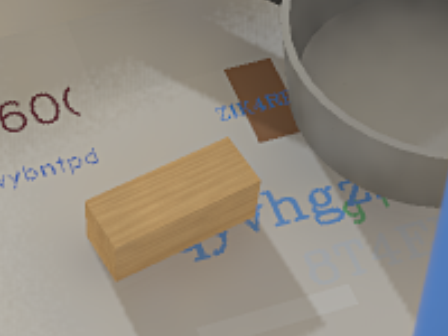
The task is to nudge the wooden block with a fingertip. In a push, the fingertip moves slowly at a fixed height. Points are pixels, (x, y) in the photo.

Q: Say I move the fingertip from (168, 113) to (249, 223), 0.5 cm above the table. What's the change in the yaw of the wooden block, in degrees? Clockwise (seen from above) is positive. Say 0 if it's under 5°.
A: 51
